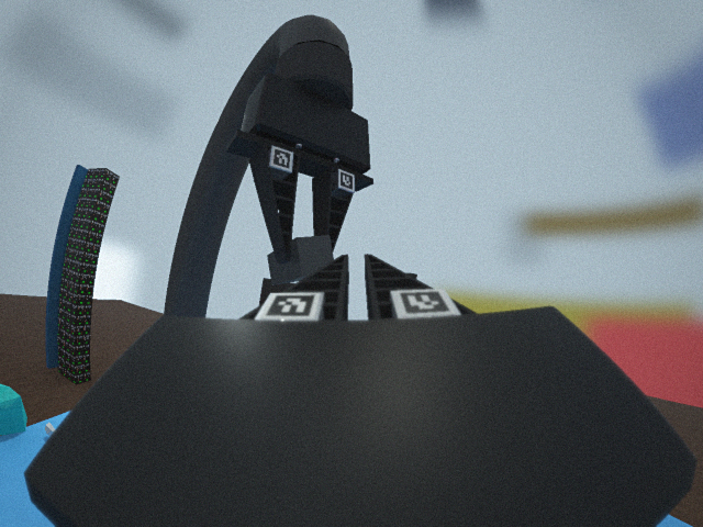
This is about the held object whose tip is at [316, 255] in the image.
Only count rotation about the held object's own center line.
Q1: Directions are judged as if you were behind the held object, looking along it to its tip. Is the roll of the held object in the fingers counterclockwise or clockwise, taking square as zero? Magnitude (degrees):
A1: clockwise, 11 deg
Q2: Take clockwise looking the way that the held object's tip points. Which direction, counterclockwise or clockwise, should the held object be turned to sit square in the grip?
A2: counterclockwise
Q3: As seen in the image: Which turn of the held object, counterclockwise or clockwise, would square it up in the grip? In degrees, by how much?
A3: clockwise, 11 deg
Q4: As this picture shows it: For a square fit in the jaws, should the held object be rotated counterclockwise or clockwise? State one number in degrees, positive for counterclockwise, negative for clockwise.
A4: -11
